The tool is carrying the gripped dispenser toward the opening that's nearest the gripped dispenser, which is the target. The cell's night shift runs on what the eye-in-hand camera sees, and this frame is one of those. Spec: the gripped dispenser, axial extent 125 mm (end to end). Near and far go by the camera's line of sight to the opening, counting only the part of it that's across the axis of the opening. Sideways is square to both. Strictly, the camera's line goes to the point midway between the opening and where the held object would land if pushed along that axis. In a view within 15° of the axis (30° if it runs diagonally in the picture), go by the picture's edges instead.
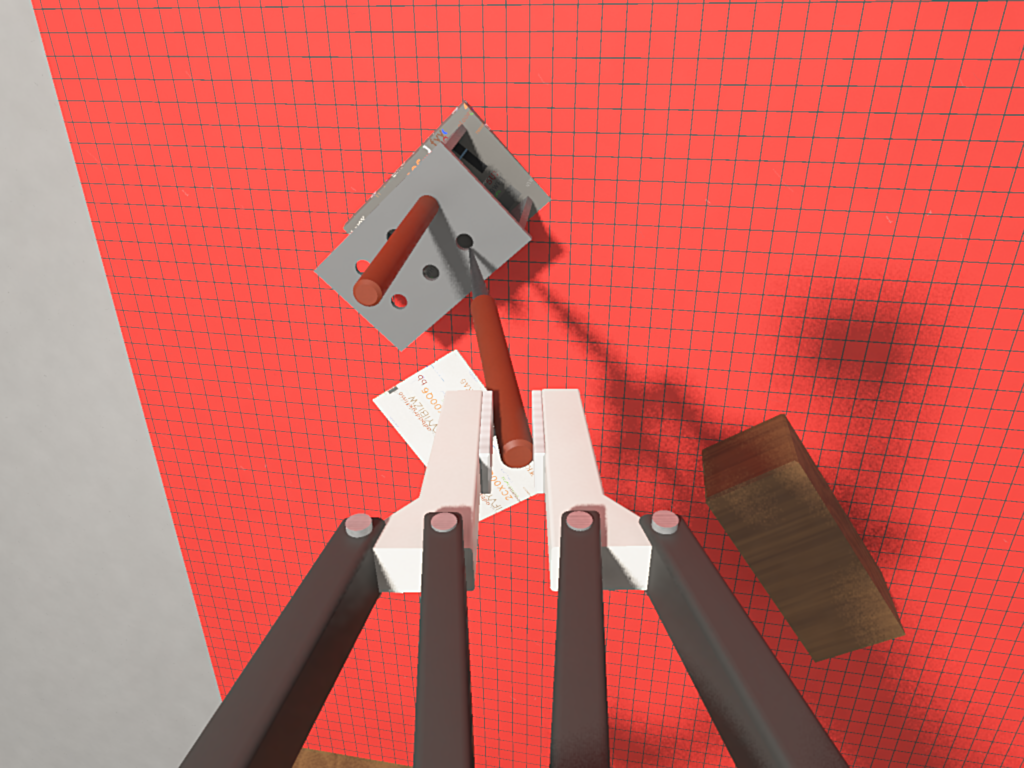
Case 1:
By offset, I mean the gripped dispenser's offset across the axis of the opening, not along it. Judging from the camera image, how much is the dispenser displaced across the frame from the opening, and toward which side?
3 mm toward the right

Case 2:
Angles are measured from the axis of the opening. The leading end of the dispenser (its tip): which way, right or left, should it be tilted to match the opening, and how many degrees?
Right, 13°
